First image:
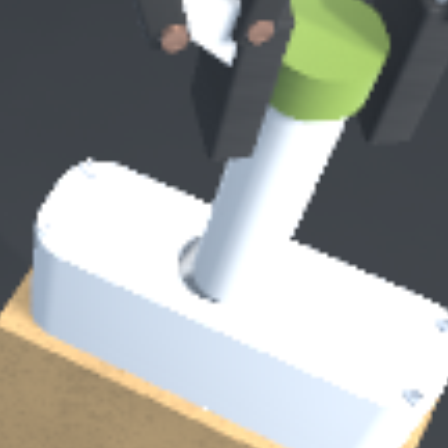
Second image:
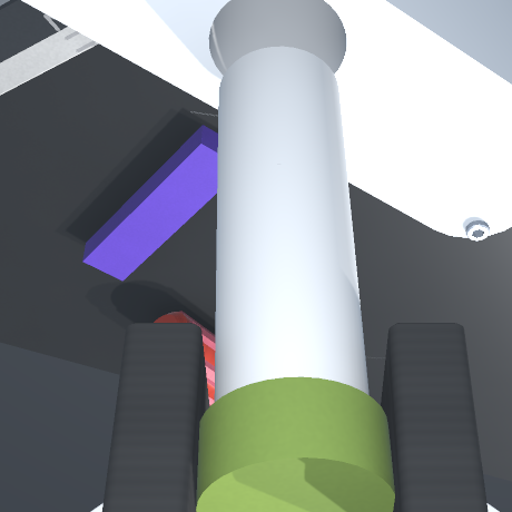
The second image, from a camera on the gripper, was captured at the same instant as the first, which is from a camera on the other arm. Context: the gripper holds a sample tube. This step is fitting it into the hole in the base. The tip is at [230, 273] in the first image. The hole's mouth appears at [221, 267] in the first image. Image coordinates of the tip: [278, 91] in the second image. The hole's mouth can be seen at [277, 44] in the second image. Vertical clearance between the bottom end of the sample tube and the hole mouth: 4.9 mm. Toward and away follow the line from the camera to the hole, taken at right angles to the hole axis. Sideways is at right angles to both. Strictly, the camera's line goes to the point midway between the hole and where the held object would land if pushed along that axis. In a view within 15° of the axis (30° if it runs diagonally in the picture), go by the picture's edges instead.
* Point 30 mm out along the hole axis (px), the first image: [246, 189]
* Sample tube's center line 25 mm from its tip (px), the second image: [283, 200]
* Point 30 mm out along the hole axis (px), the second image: [275, 172]
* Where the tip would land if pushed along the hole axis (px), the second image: [279, 72]
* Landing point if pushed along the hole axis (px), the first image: [226, 285]

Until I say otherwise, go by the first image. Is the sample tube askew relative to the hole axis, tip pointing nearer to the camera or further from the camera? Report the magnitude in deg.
1 degree nearer

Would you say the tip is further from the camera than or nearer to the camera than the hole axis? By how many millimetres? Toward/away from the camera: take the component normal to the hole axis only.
5.0 mm nearer

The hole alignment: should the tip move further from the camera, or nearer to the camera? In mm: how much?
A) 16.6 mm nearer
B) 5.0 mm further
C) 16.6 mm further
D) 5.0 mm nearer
B

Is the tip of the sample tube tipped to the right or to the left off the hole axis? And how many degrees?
2 degrees left

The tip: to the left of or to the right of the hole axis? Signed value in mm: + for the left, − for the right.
-2.7

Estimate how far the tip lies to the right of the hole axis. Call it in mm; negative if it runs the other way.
2.7

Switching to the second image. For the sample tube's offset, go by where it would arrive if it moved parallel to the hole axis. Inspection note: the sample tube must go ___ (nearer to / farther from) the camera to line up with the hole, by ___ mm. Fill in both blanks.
Nearer to, 5.7 mm

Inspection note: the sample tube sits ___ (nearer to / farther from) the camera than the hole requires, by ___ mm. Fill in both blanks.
Farther from, 5.7 mm
